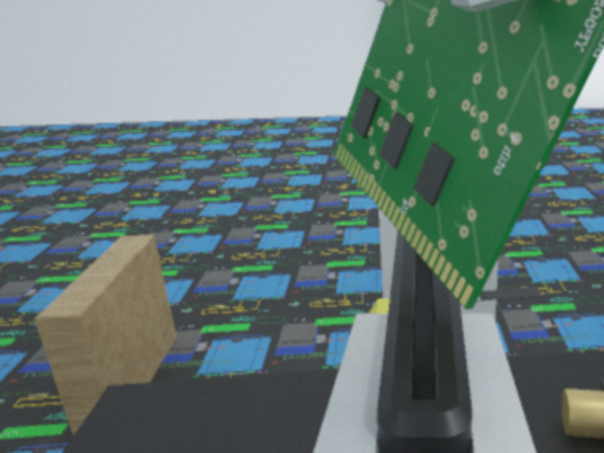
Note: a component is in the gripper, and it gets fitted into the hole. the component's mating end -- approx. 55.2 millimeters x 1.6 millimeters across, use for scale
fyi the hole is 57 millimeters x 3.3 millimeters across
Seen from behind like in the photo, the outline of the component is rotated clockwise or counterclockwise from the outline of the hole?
counterclockwise
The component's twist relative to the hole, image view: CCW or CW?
CCW
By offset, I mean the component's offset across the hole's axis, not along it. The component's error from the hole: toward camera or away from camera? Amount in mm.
Away from camera, 10.4 mm.
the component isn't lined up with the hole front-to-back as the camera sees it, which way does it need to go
forward, toward the camera
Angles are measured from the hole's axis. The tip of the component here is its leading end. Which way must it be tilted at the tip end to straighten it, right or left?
right
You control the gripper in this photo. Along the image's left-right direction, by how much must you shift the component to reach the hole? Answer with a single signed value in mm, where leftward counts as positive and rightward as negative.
-6.6 mm
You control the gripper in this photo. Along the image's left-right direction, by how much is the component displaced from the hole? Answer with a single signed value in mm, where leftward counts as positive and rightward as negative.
+6.6 mm
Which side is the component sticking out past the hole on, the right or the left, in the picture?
left
